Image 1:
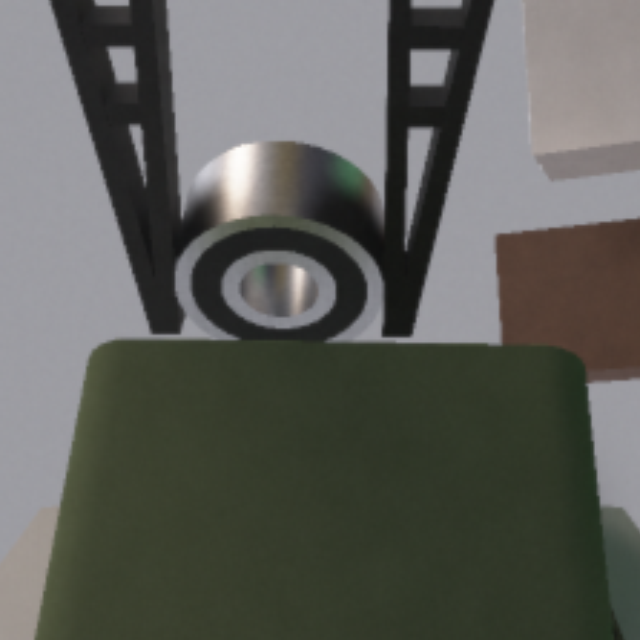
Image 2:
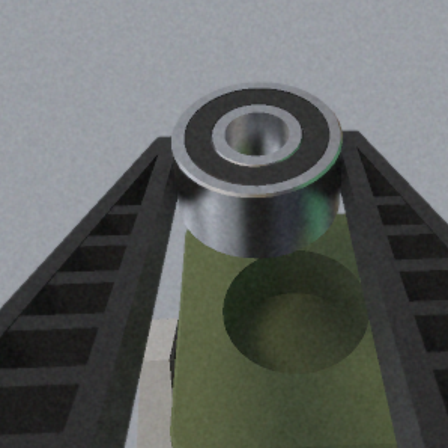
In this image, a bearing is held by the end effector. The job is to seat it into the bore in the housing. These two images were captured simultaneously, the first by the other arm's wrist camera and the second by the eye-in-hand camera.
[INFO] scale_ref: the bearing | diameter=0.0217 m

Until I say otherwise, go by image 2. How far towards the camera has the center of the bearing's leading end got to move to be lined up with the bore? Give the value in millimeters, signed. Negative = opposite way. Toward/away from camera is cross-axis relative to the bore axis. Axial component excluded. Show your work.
Image 2: leading end at (259, 194), bore at (295, 307)
Image 1: leading end at (279, 290), bore at (314, 491)
Let g be the gap along the axis, d the offset away from image 2's camera, and s the offset to the right in image 2
s ≈ -4.8 mm
In image 2 it looks 14.4 mm out along the axis: 0.6 g + 0.8 d + 0.02 s = 14.4
In image 1 it looks 20.5 mm out along the axis: 0.84 g - 0.54 d + 0.04 s = 20.5
Solving: g = 24.5 mm, d = -0.2 mm
=> -0.2
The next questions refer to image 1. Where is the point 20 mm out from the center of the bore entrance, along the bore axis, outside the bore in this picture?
(323, 325)
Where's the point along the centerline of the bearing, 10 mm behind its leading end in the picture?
(284, 221)
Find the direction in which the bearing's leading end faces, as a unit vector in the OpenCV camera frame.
[-0.04, 0.81, -0.58]
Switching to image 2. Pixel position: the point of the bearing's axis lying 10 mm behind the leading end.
(257, 138)
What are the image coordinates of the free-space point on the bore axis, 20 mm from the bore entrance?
(295, 215)
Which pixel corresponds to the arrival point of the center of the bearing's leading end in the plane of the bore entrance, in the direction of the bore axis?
(264, 309)
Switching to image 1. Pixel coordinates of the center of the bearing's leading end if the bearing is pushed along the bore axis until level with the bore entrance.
(262, 489)
